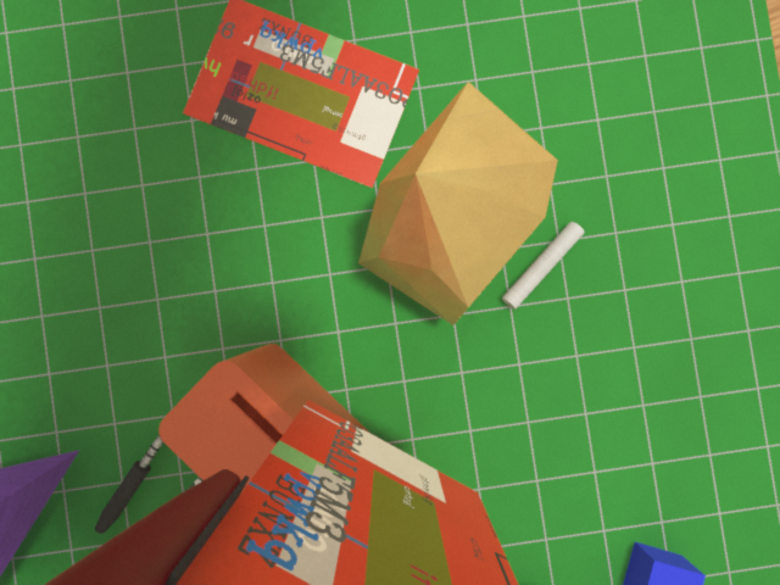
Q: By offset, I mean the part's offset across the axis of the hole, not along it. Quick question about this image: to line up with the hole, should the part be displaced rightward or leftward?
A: It should be displaced leftward.

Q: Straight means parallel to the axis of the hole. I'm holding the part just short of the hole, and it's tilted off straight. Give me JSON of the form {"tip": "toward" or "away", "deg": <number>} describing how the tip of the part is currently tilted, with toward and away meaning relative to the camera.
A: {"tip": "toward", "deg": 1.5}

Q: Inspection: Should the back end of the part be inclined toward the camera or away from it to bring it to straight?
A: The back end should be inclined 1.5° toward the camera.

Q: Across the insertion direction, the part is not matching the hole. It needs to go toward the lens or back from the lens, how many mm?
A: Back from the lens, 13.3 mm.

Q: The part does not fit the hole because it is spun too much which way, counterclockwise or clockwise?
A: counterclockwise

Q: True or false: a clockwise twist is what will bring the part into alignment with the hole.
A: True

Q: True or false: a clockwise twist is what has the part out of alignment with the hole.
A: False
